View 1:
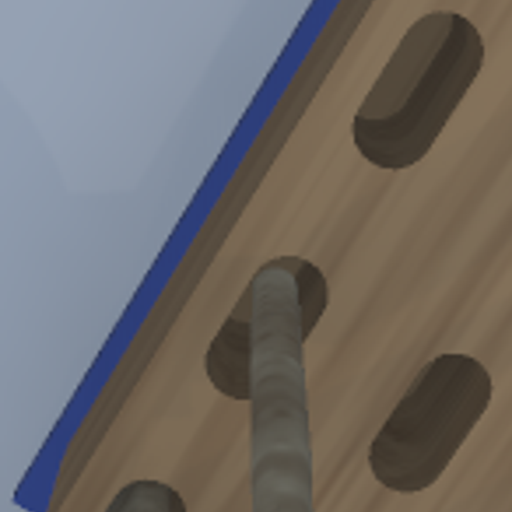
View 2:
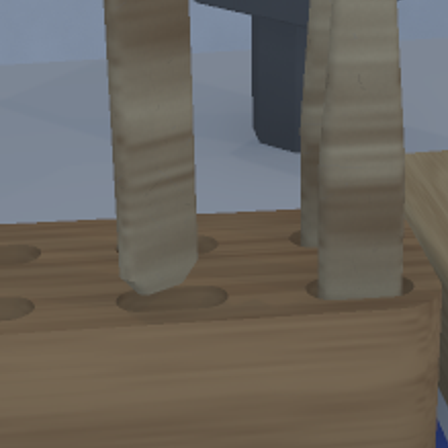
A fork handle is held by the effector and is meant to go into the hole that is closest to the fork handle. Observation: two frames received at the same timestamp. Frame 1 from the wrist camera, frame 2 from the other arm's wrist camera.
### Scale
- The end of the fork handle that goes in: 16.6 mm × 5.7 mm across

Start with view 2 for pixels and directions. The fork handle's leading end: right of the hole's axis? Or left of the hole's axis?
Left

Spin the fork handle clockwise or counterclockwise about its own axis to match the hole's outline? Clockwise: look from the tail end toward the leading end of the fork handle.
Clockwise

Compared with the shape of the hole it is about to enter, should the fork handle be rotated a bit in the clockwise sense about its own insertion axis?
Yes
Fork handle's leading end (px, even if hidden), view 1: [275, 322]
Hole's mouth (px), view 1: [266, 329]
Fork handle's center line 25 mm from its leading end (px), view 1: [278, 386]
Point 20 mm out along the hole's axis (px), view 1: [267, 379]
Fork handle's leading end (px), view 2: [160, 286]
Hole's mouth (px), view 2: [172, 298]
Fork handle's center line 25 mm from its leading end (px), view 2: [154, 161]
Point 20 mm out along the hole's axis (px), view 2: [168, 200]
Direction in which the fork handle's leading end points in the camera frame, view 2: [-0.01, 0.93, 0.37]
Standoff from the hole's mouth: 3 mm
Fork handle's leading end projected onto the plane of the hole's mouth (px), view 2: [160, 298]
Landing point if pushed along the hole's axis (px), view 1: [275, 316]

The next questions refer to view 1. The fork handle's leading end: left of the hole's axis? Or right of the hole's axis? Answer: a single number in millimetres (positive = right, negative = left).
1
